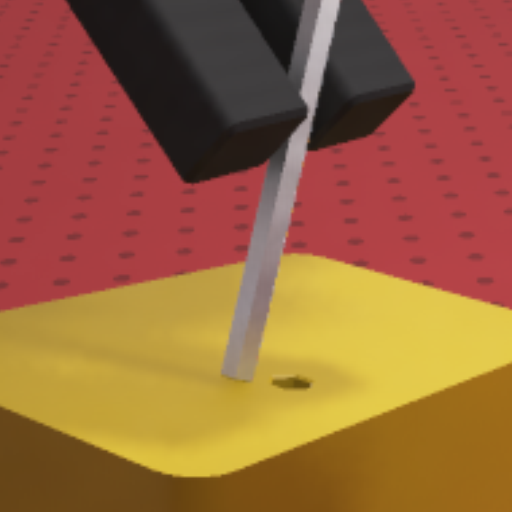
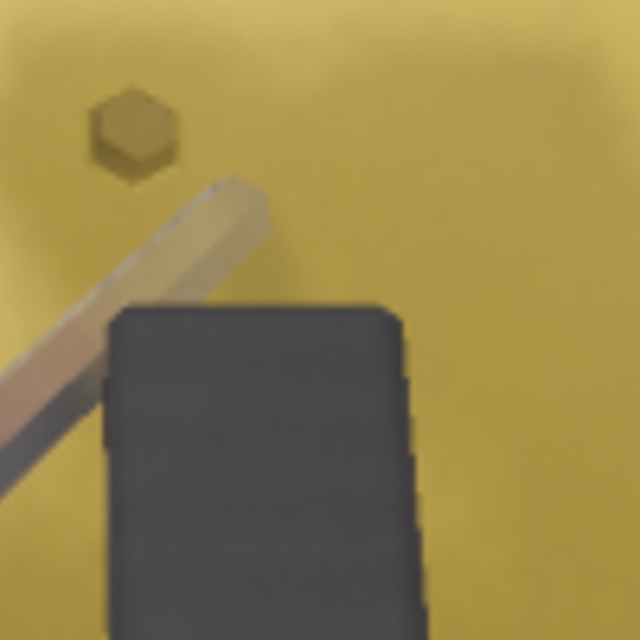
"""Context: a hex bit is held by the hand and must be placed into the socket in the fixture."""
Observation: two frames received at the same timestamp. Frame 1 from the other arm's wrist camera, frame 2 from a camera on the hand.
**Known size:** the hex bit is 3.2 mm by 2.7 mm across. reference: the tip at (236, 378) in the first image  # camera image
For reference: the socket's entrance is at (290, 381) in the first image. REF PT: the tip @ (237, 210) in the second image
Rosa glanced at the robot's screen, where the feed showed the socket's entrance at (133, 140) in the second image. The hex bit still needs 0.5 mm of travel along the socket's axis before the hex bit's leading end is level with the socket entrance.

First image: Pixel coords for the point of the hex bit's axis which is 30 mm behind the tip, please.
(317, 24)
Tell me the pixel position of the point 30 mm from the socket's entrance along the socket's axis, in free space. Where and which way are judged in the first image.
(315, 20)
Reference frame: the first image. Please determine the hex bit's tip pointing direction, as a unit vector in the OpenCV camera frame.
[-0.25, 0.95, 0.18]
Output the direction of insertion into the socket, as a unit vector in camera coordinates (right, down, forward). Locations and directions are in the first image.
[-0.11, 0.91, 0.40]
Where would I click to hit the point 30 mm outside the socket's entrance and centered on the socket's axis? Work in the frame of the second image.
(63, 411)
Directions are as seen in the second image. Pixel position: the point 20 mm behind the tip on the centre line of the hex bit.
(60, 377)
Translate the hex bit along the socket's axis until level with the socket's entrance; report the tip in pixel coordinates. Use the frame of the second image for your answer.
(238, 207)
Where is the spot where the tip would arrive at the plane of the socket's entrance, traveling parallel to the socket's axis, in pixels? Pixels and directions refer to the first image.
(236, 384)
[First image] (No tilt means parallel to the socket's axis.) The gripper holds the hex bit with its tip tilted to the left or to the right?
The tip is tilted to the left.
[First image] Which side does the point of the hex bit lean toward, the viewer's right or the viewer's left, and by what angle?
The viewer's left, 10°
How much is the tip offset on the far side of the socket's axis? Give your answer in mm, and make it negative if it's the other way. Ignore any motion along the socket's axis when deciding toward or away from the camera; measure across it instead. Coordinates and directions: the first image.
-2
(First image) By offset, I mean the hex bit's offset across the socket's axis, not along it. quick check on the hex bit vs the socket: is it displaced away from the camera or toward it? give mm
toward the camera, 2 mm
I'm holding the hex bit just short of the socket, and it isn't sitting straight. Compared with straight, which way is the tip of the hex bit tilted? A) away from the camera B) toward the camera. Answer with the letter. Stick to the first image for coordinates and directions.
B
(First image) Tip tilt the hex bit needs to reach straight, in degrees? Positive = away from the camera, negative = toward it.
+12°
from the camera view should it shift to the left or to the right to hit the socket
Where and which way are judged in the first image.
to the right
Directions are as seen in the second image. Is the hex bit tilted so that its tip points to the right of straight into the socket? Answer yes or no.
yes
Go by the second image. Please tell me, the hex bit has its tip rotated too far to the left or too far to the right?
Too far to the right.
